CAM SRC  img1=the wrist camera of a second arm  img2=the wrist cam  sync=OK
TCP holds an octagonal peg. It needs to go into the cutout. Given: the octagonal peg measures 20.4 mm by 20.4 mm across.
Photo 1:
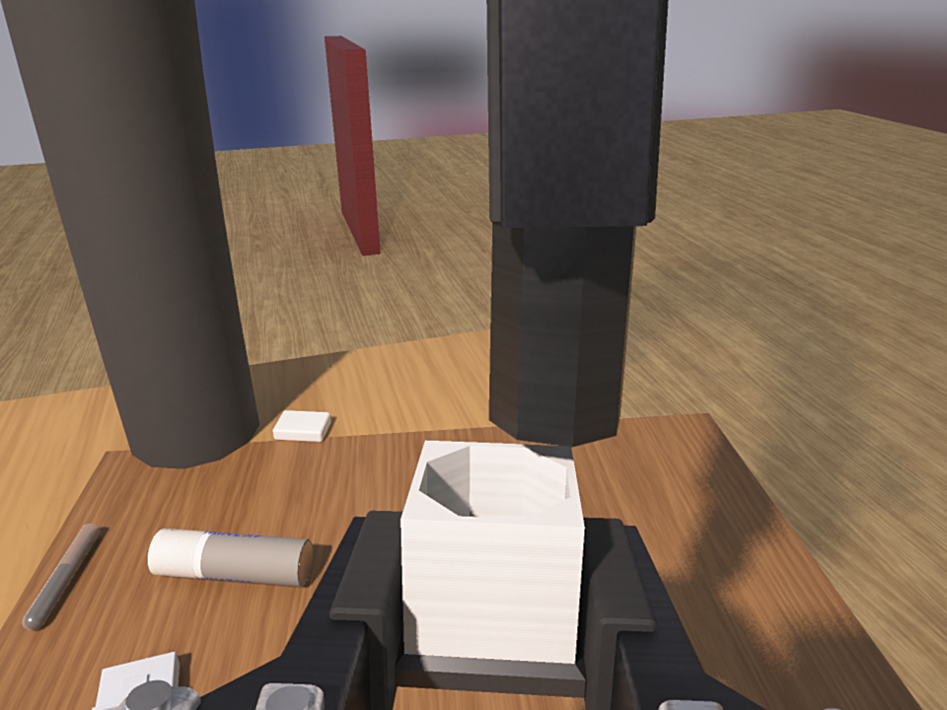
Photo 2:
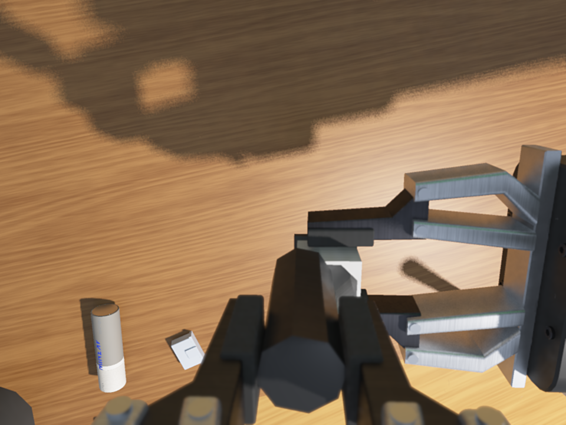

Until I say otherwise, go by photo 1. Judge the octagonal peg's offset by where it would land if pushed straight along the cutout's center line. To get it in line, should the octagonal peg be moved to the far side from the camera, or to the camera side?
To the camera side, 10.8 mm.
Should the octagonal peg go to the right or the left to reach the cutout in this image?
The left
